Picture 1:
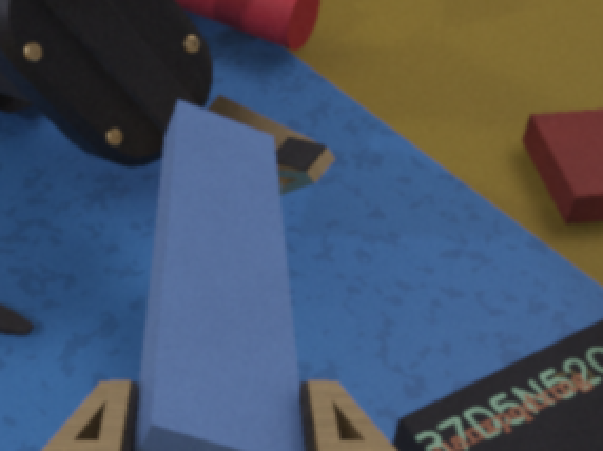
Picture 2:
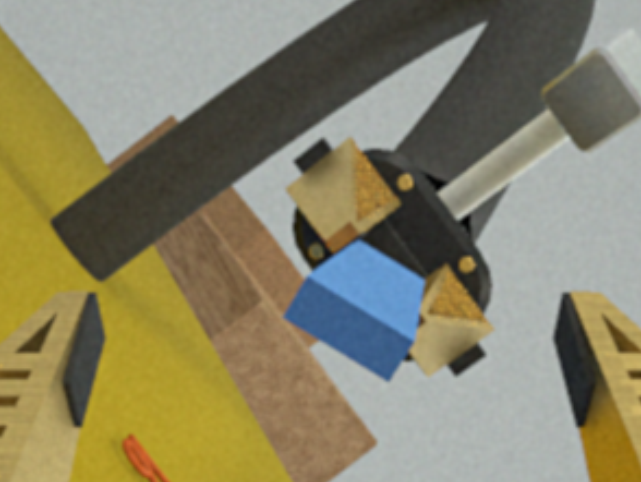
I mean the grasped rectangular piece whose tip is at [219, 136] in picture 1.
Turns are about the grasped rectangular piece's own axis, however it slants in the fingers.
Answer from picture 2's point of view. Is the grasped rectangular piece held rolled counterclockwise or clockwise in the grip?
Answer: counterclockwise
